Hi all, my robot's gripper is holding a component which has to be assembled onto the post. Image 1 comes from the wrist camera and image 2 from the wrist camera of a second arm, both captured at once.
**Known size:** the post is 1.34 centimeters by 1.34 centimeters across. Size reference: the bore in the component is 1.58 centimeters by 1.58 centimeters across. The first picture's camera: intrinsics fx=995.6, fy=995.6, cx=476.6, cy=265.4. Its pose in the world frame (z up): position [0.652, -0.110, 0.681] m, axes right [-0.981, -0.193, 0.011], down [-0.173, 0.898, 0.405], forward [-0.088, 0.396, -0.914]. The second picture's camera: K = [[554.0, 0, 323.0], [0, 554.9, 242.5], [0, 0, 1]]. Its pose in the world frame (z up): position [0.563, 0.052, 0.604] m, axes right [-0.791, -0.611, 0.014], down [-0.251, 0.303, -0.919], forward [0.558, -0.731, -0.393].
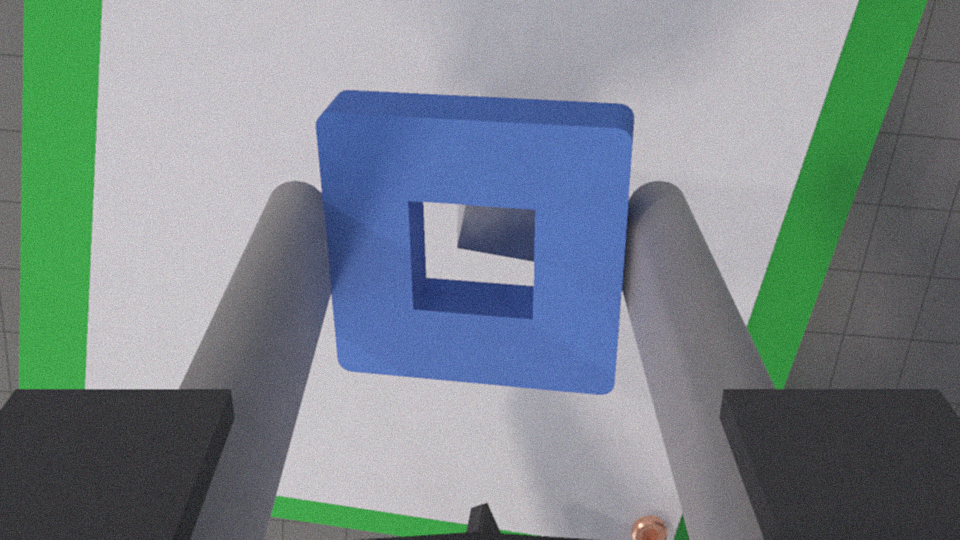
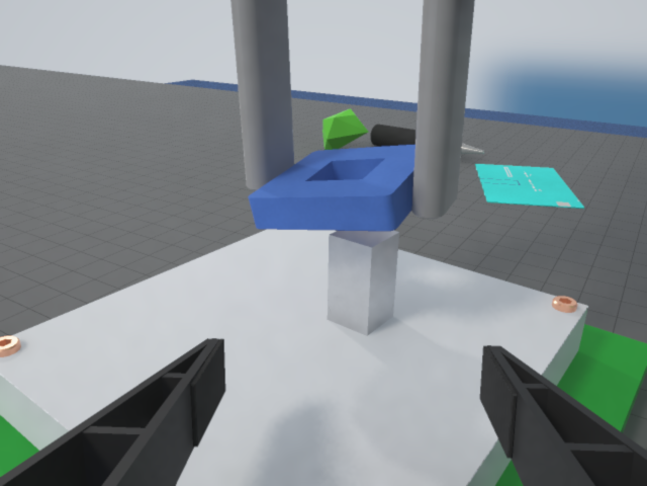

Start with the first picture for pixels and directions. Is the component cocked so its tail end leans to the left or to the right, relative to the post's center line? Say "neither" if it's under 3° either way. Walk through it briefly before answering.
Leading end at (482, 230)
10 mm back along its center line: (469, 267)
If it were straight, that would be at (483, 260)
The difference has a component of 14.7 px to the left
At about 8.02 px/mm, that's 14.7 / 8.02 = 1.8 mm
Its tail end leans asin(1.8 / 10) = 10° that way, so its leading end points to the right
So: Left

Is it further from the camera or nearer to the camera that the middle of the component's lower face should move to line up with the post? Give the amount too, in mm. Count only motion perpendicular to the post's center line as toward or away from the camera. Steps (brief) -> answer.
The first picture: leading end at (482, 230), post at (511, 213)
The second picture: leading end at (351, 200), post at (364, 233)
Let g be the gap along the axis, d the offset away from the first picture's camera, and s the offset to the right in the first picture
s ≈ -4.2 mm
In the first picture it looks 1.8 mm out along the axis: 0.36 g + 0.93 d + 0.04 s = 1.8
In the second picture it looks 8.4 mm out along the axis: 0.93 g - 0.36 d - 0.11 s = 8.4
Solving: g = 8.1 mm, d = -1.0 mm
So: Further, 1.0 mm

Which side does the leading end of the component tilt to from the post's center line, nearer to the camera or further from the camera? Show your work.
Leading end at (482, 230)
10 mm back along its center line: (469, 267)
If it were straight, that would be at (483, 260)
The difference has a component of 6.2 px further from the camera
At about 7.34 px/mm, that's 6.2 / 7.34 = 0.8 mm
Its tail end leans asin(0.8 / 10) = 5° that way, so its leading end points nearer to the camera
So: Nearer

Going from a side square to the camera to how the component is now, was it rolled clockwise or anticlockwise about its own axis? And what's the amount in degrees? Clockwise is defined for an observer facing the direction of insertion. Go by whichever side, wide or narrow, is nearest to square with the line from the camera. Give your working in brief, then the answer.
Across its leading end, its midline runs from (345, 221) to (625, 240)
Square to the camera, that would run from (348, 183) to (616, 277)
So it's rolled about 17° anticlockwise
So: Anticlockwise, 17°

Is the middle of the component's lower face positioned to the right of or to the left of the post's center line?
Left

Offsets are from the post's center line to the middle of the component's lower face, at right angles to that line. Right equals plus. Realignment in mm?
4.2 mm

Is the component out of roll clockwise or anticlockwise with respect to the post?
Anticlockwise

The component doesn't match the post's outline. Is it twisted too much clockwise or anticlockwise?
anticlockwise

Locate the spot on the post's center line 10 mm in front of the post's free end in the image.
(515, 240)

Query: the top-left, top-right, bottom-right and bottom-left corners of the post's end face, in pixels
(474, 160), (568, 178), (547, 264), (456, 248)

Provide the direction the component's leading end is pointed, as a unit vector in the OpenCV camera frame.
[0.17, -0.49, 0.86]

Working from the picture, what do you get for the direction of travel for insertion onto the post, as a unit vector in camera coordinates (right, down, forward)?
[-0.01, -0.41, 0.91]

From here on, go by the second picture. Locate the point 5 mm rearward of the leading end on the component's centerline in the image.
(348, 182)

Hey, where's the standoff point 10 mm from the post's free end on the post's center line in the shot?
(366, 197)

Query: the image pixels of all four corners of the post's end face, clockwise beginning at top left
(328, 234), (357, 220), (399, 232), (371, 247)

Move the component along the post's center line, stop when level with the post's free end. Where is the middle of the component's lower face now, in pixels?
(350, 229)

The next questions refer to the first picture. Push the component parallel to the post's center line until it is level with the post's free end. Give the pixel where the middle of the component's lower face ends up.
(481, 209)
